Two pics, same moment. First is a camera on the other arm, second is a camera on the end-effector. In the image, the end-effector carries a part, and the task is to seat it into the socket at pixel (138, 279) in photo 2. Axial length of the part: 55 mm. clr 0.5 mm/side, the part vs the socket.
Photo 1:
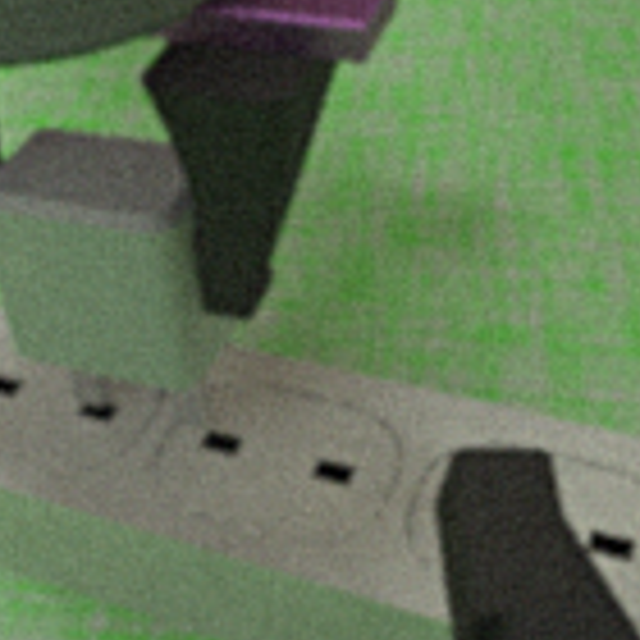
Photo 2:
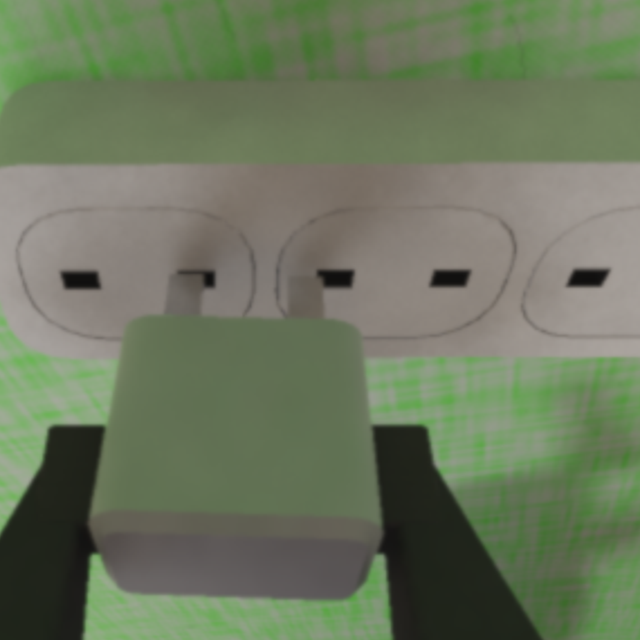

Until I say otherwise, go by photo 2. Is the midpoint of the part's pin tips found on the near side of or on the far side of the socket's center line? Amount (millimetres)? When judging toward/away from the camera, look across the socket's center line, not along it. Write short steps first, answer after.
Photo 2: tip at (245,280), socket at (138,279)
Photo 1: tip at (143,410), socket at (50,397)
Let g be the gap along the axis, d the offset away from photo 2's camera, and s the offset to the right in photo 2
s ≈ 20.2 mm
In photo 2 it looks -2.3 mm out along the axis: 0.72 g + 0.69 d - 0.07 s = -2.3
In photo 1 it looks -6.3 mm out along the axis: 0.74 g - 0.49 d - 0.45 s = -6.3
Solving: g = 1.7 mm, d = -3.1 mm
Answer: Near side, 3.1 mm
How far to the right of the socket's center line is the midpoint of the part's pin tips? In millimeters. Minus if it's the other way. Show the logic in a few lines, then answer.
Tip at (245,280), socket at (138,279)
Gap along the axis ≈ 1.7 mm
Pushed straight in, it lands at (245,274)
Its miss has a component of 106.5 px right
Scale that way ≈ 5.28 px/mm
Offset = 106.5 / 5.28 = 20.2 mm
Answer: 20.2
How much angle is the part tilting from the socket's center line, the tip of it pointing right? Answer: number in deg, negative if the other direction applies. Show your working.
Tip at (245,280)
50 mm back along its center line: (236,533)
If it were straight, that would be at (250,533)
The difference has a component of 13.8 px left
At about 7.03 px/mm, that's 13.8 / 7.03 = 2.0 mm
Its tail end leans asin(2.0 / 50) = 2° that way, so its tip points right
Answer: 2
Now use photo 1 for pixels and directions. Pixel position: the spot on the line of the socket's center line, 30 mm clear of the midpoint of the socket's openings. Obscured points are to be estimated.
(25,279)
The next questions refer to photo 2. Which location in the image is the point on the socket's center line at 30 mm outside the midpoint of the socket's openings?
(123,411)
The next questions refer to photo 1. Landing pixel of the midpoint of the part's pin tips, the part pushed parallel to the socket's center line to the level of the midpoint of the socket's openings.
(144,416)
